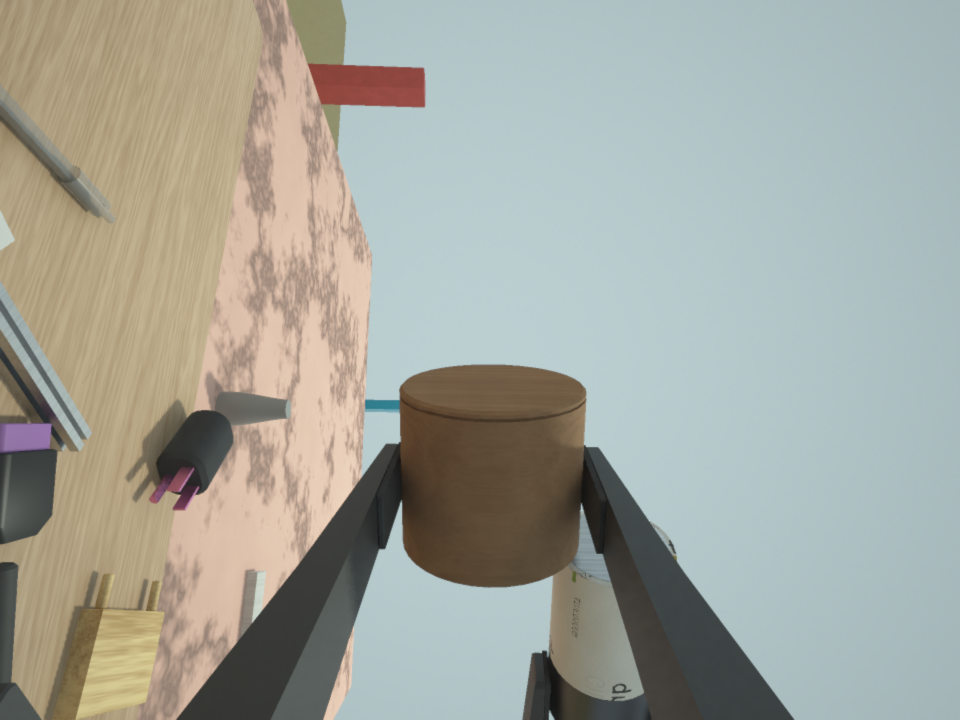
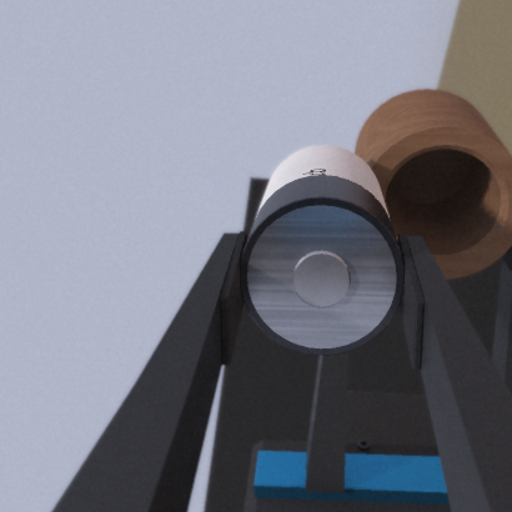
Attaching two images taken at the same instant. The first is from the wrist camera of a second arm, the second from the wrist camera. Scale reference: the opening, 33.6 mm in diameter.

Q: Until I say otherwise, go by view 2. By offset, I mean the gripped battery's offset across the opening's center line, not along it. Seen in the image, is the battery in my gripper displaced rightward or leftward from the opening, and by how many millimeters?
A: Leftward, 33.3 mm

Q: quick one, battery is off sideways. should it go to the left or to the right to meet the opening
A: to the right

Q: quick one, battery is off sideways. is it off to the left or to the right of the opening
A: to the left

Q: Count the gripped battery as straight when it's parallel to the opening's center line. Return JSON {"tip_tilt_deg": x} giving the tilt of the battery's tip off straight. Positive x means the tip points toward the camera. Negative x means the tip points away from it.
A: {"tip_tilt_deg": -9}

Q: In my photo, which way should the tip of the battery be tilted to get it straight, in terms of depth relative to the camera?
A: Toward the camera

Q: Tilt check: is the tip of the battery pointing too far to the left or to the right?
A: left

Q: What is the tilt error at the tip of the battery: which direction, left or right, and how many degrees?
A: Left, 2°

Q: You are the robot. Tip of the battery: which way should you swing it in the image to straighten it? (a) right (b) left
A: a

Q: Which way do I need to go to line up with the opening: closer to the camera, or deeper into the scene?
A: Deeper into the scene.

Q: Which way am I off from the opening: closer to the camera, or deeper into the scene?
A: Closer to the camera.
